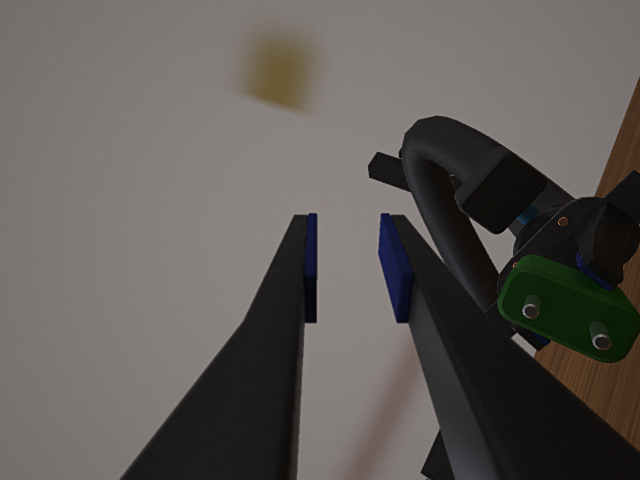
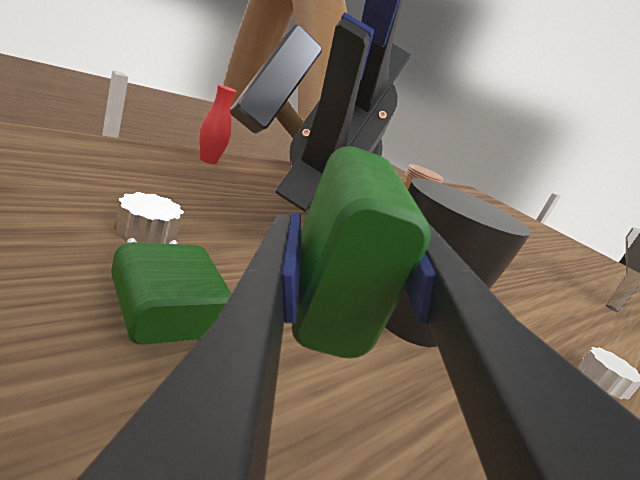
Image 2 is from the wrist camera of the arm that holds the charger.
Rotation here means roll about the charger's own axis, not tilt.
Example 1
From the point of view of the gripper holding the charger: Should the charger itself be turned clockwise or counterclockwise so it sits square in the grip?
counterclockwise
